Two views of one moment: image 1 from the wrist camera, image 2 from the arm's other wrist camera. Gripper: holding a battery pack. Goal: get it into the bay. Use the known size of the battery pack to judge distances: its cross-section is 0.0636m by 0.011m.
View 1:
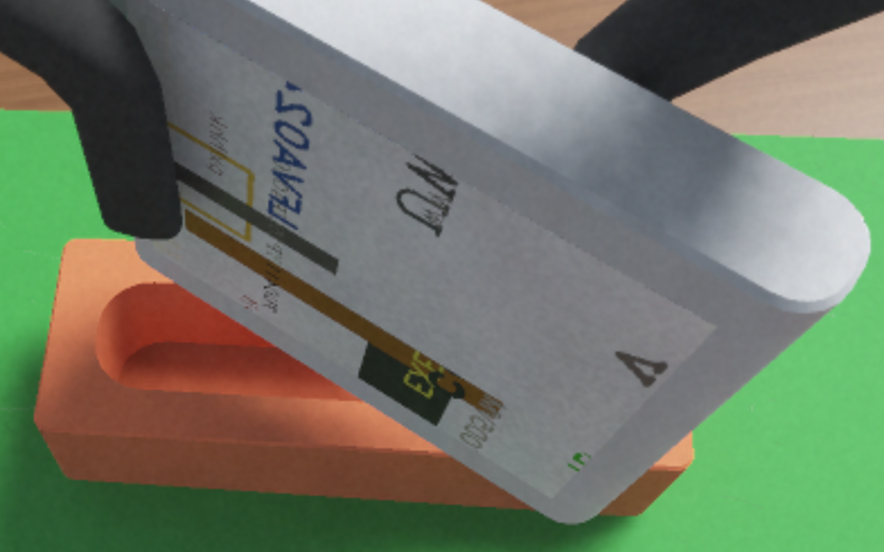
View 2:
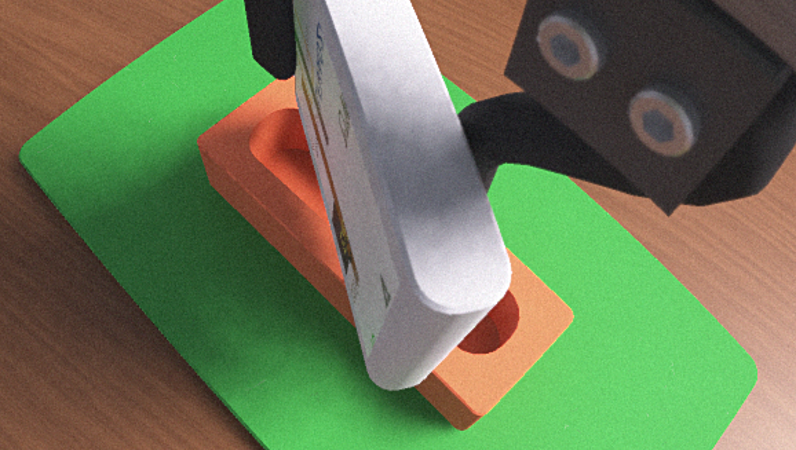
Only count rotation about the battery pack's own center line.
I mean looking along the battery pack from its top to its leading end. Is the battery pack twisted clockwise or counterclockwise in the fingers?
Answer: Clockwise
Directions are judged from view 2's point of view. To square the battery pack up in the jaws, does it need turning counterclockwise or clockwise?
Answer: Counterclockwise
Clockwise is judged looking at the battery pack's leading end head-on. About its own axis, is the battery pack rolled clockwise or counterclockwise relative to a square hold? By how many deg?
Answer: Counterclockwise, 29.6°
